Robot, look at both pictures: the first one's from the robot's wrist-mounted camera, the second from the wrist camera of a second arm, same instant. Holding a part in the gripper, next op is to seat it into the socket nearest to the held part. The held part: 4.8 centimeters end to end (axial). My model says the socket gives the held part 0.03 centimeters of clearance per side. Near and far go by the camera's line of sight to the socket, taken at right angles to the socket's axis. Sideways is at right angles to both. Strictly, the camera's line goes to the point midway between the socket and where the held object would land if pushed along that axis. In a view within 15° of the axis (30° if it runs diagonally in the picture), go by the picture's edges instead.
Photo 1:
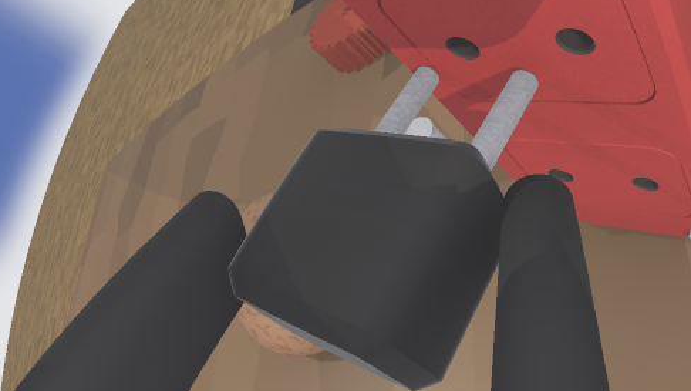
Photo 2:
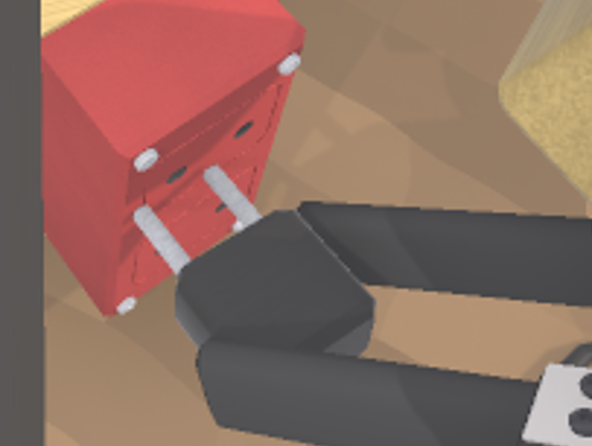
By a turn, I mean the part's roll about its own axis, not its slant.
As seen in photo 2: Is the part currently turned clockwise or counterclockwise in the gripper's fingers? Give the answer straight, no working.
Counterclockwise
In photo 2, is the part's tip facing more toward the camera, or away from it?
Away
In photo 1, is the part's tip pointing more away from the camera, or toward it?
Away
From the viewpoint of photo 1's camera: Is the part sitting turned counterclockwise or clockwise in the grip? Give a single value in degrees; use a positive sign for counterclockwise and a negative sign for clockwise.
18
